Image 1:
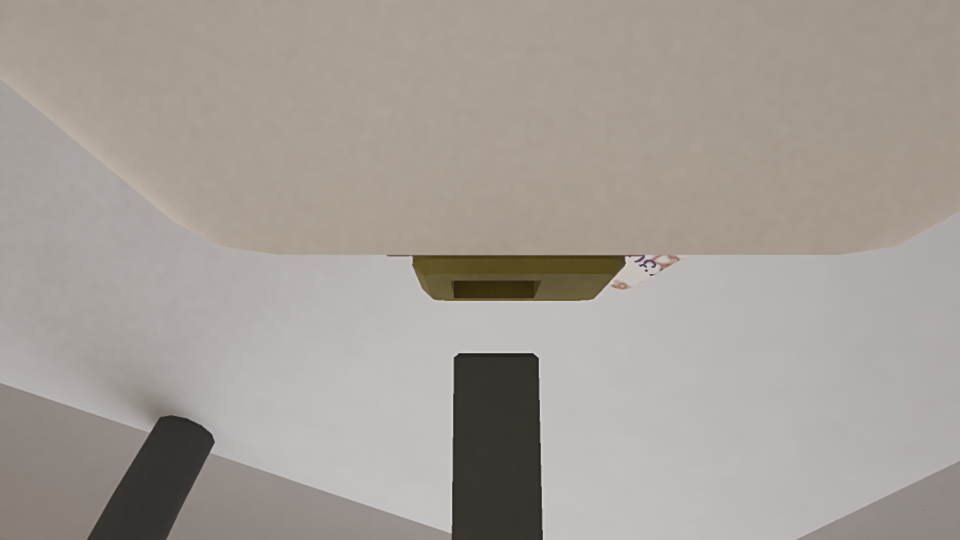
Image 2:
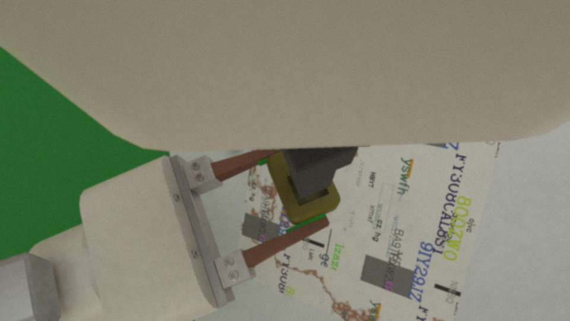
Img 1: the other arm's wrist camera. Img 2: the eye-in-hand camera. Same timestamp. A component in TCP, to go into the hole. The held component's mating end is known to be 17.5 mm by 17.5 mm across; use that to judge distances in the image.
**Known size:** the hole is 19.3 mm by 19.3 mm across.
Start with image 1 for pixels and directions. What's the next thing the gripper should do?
It's lined up and straight, so guide it straight in.

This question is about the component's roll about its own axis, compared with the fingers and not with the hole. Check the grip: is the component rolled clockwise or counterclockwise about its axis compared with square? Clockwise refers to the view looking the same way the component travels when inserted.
counterclockwise
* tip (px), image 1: (495, 356)
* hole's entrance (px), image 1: (495, 289)
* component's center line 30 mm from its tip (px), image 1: (495, 501)
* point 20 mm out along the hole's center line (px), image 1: (495, 379)
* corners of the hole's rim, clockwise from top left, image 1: (450, 280), (541, 280), (534, 298), (454, 298)
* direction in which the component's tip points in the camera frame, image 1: [0.00, -0.97, 0.25]
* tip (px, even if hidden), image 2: (309, 178)
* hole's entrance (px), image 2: (307, 185)
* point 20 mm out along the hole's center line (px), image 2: (308, 176)
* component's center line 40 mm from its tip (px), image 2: (311, 155)
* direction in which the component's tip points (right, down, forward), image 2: [0.04, 0.31, 0.95]
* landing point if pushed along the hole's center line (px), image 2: (308, 185)
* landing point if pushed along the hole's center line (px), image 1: (494, 290)
